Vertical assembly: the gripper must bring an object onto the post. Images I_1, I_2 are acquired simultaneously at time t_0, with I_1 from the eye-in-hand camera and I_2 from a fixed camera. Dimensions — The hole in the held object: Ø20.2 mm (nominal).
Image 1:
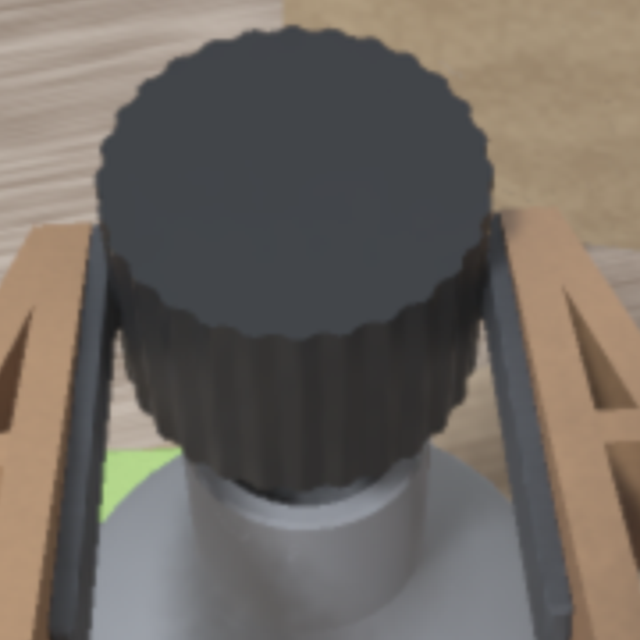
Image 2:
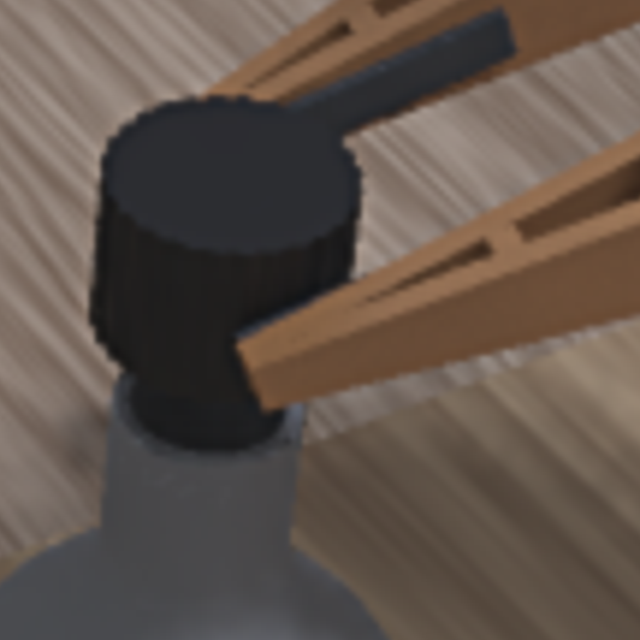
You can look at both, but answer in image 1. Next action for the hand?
It's lined up and straight, so guide it straight on.
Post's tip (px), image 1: (305, 416)
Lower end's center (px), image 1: (300, 338)
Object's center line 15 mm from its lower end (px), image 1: (296, 209)
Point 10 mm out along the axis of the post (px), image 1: (302, 343)
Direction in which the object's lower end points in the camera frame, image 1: [0.00, 0.51, 0.86]
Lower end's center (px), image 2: (216, 321)
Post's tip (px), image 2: (208, 402)
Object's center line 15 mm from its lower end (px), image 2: (229, 202)
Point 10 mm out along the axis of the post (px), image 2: (215, 325)
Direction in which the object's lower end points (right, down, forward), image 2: [-0.01, 0.76, 0.65]
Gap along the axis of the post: 10.6 mm
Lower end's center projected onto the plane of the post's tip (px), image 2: (208, 402)
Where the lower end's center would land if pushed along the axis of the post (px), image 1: (303, 416)
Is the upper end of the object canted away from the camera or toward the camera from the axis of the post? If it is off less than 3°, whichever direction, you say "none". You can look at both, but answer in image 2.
none
